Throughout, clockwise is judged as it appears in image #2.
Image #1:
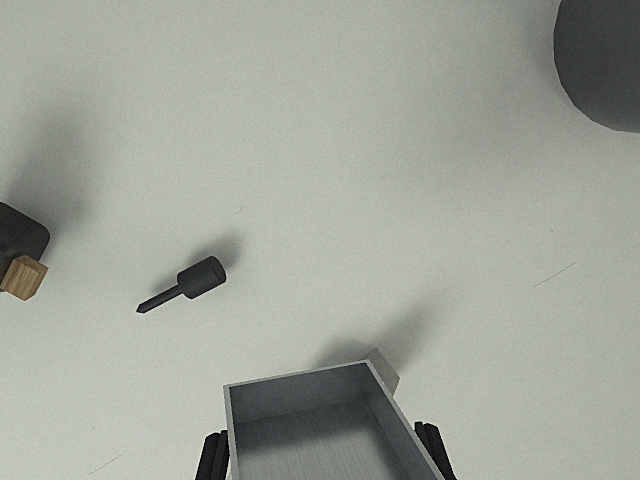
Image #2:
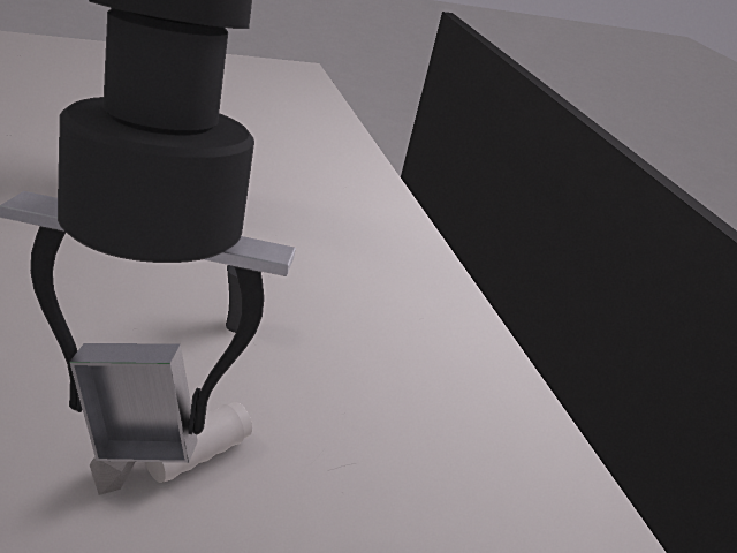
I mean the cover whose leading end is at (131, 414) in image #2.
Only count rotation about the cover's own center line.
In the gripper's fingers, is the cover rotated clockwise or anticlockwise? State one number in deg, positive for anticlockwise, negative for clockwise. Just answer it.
13
